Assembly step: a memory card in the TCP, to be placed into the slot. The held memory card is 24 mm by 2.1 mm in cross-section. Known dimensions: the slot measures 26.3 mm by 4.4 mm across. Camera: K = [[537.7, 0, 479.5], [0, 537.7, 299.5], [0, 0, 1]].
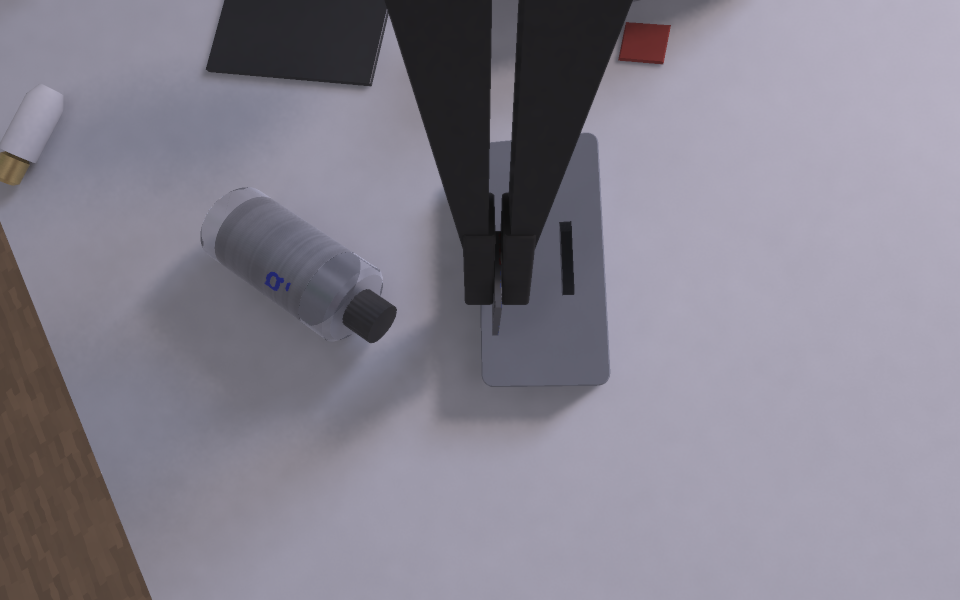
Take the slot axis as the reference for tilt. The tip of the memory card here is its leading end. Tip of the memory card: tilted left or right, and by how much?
Left by 11°
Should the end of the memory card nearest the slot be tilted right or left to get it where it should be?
right
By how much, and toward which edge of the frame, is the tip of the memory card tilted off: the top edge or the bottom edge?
9° toward the bottom edge
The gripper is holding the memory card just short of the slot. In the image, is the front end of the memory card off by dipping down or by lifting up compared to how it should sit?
down
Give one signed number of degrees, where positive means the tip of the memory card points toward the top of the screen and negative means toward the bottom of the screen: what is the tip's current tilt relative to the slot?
-9
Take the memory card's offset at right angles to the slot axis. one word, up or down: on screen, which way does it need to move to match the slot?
up
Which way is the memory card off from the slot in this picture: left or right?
left
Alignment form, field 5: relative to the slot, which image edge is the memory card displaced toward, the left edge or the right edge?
Left edge
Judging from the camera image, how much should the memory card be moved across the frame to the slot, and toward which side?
24.7 mm toward the right
